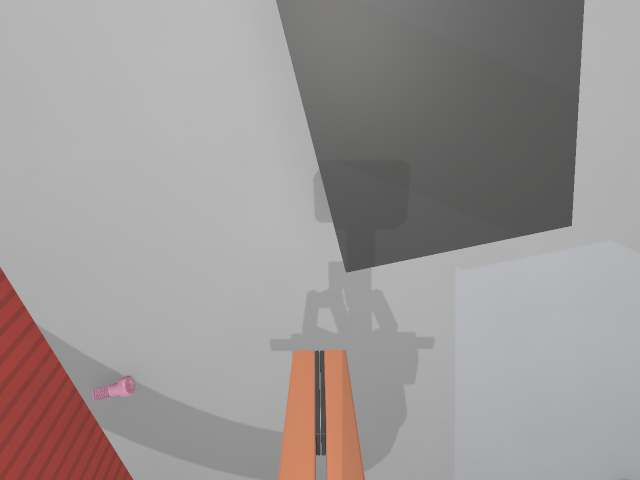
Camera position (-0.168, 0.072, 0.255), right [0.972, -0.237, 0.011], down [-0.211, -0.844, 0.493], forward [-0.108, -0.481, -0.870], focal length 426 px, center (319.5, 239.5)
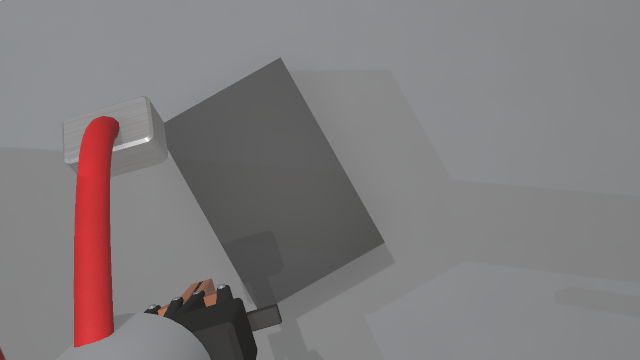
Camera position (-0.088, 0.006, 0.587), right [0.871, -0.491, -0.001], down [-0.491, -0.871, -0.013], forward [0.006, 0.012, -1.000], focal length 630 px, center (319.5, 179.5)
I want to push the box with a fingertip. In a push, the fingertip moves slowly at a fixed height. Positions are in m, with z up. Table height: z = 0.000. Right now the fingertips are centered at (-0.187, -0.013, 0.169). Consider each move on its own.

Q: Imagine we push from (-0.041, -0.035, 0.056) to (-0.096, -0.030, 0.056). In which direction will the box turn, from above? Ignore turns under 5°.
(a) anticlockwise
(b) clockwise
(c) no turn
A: b

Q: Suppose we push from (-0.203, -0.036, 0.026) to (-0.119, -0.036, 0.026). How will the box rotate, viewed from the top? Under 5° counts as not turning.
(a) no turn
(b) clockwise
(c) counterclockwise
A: c

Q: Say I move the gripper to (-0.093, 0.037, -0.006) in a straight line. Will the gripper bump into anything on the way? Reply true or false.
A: true

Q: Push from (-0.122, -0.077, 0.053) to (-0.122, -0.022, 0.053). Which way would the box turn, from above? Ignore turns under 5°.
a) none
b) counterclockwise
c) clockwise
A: a

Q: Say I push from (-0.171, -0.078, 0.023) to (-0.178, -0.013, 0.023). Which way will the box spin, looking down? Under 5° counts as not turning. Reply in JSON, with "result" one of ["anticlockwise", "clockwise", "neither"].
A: {"result": "clockwise"}

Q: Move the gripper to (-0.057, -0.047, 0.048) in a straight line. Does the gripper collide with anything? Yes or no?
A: Yes

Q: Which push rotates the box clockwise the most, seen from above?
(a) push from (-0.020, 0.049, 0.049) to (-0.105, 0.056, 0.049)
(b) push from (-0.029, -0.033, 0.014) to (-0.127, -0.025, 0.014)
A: (b)

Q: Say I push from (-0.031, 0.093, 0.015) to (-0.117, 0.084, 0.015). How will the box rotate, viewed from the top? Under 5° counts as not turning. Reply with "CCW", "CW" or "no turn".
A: CCW

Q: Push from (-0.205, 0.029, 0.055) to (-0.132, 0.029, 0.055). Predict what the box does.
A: It slides along with almost no turn.

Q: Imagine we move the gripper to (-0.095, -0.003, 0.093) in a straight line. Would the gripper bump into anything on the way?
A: No
